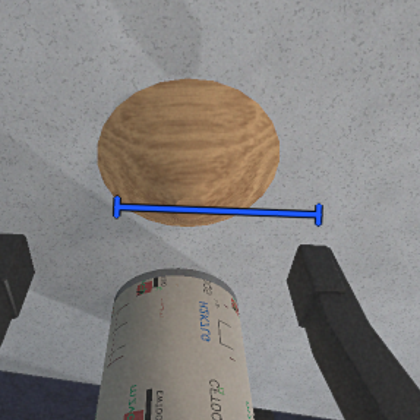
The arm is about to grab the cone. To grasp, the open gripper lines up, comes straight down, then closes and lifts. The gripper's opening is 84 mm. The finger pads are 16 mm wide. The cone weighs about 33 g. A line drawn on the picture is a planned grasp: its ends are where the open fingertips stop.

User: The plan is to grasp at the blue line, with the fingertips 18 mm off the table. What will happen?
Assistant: It slips out of the fingers as they lift.
